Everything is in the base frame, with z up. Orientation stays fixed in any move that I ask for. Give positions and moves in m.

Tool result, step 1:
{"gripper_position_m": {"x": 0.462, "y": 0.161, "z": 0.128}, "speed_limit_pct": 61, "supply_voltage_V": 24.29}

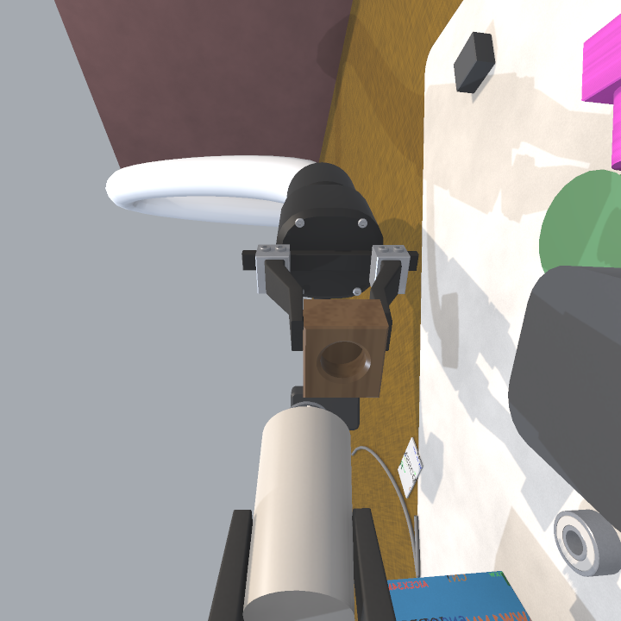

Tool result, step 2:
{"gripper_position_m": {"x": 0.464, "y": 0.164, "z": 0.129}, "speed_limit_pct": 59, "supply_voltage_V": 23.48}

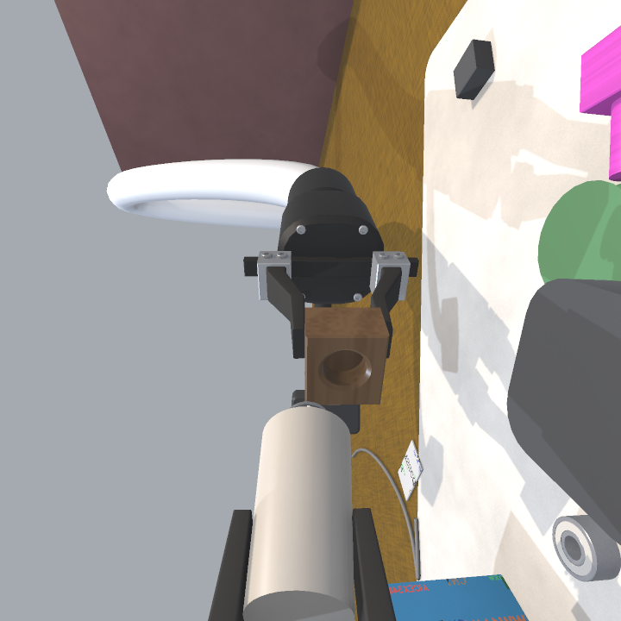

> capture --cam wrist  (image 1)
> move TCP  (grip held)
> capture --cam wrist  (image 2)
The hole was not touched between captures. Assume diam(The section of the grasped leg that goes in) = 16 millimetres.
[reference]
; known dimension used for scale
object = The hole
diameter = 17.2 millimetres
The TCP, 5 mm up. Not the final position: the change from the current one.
{"x": 0.000, "y": 0.000, "z": 0.005}
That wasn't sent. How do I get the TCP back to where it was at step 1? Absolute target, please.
{"x": 0.462, "y": 0.161, "z": 0.128}
